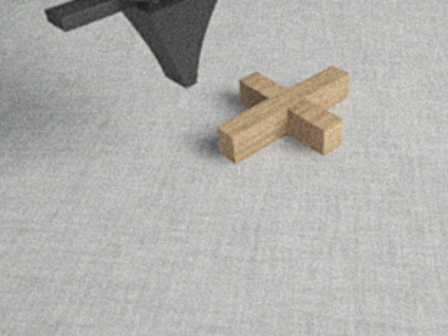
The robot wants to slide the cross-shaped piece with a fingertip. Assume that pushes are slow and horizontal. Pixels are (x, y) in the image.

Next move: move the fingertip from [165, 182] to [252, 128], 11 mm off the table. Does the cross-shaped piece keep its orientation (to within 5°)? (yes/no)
yes
